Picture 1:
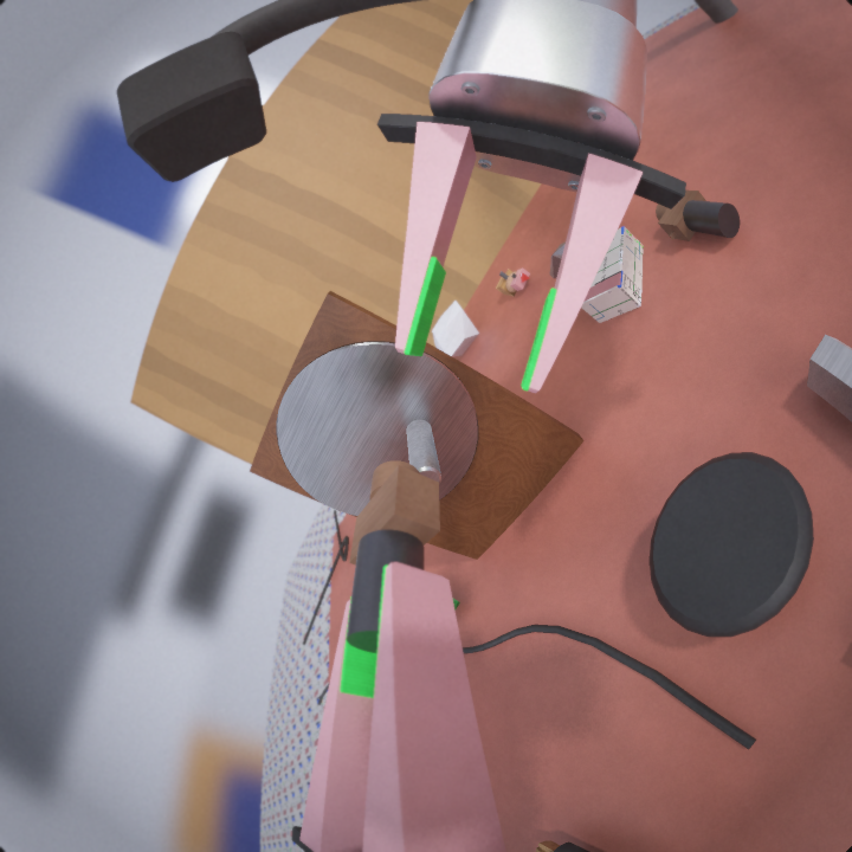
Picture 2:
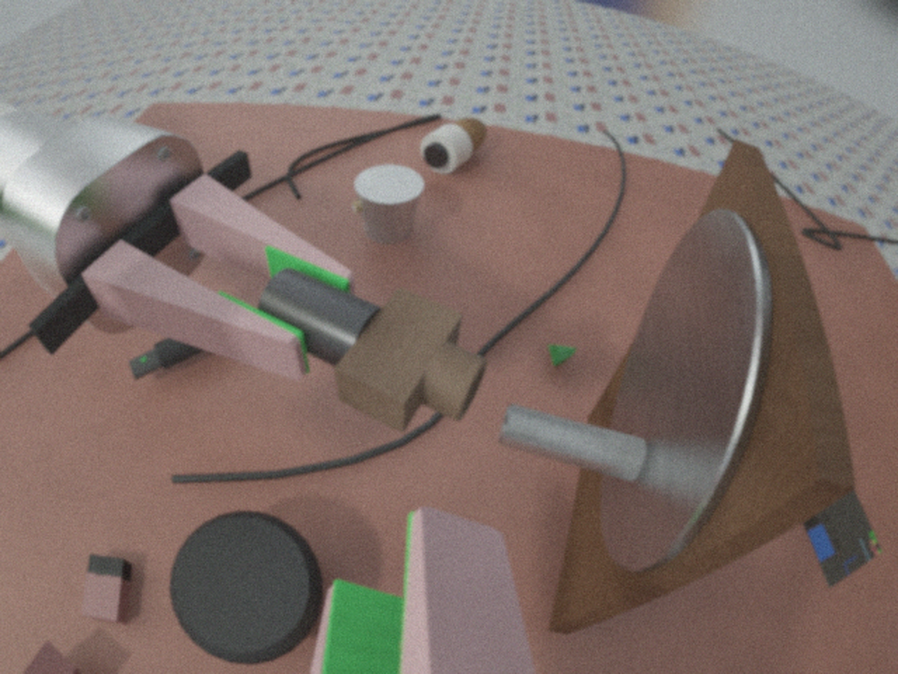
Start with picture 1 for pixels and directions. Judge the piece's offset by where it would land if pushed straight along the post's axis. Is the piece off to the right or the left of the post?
It's off to the left.
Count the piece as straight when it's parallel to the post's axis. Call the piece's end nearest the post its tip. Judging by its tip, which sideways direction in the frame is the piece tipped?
Right
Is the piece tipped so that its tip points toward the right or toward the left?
Its tip points toward the right.
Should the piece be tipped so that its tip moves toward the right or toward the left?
Its tip should move toward the left.
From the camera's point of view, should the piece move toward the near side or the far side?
Toward the far side.
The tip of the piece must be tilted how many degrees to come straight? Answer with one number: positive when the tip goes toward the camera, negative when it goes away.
-8°
